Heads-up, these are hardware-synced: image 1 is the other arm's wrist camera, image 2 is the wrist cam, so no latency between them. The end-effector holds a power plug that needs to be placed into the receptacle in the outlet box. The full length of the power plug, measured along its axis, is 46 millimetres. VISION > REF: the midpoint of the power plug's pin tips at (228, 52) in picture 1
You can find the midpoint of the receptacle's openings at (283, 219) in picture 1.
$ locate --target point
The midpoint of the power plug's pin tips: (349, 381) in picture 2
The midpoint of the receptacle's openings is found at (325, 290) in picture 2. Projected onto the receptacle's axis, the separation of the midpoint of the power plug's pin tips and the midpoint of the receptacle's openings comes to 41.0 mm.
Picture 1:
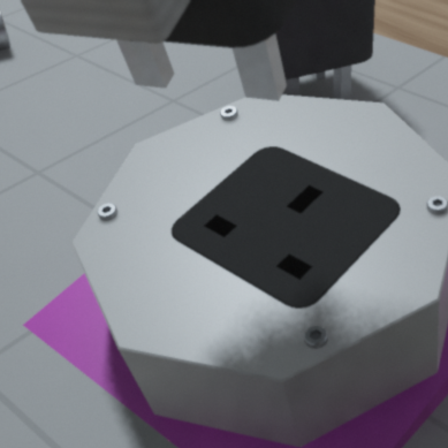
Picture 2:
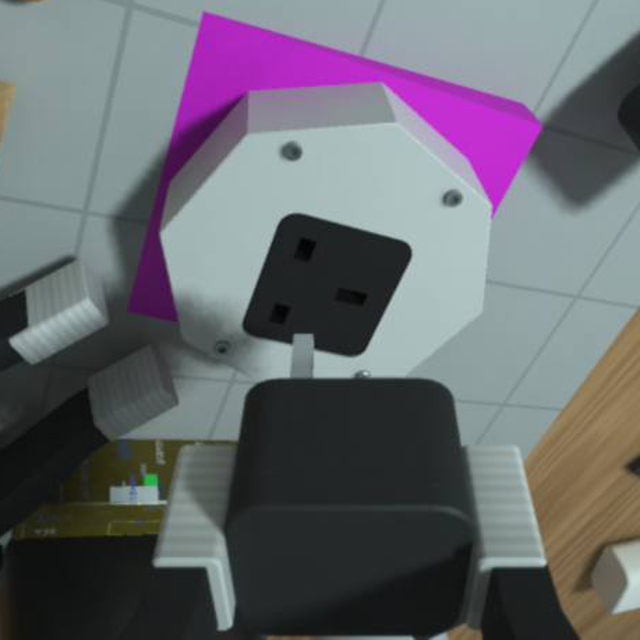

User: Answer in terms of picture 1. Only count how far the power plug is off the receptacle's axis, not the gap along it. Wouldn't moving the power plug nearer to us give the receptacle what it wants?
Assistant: Yes
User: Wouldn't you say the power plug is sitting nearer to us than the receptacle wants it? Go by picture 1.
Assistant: No
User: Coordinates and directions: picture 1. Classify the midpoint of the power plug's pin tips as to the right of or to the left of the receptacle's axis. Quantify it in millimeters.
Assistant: 3.8 mm left
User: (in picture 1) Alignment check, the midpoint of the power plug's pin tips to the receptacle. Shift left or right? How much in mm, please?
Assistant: 3.8 mm right
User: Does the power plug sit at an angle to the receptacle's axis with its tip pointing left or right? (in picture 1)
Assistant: Right
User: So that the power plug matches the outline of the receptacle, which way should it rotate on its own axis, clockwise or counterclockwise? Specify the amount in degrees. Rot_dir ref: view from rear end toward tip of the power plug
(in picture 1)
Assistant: 21 degrees clockwise
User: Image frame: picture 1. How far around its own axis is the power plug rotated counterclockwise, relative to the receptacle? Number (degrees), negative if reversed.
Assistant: +21
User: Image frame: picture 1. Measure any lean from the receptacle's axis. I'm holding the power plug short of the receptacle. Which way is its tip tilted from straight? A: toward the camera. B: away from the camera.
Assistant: B
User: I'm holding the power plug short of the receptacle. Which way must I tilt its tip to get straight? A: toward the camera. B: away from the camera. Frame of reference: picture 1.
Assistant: A
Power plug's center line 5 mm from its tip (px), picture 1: (222, 30)
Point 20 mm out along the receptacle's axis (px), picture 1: (269, 150)
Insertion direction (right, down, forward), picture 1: [0.13, 0.64, 0.76]
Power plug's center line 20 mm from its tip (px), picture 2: (349, 454)
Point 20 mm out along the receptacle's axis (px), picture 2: (331, 339)
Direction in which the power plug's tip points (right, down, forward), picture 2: [0.00, -0.58, 0.81]
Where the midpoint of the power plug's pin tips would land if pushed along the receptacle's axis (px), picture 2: (333, 273)
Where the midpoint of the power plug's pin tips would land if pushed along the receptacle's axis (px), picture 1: (264, 208)
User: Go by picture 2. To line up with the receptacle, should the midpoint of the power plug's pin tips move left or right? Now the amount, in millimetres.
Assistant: 2.8 mm left
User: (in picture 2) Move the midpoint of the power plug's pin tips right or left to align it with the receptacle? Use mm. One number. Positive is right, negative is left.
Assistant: -2.8
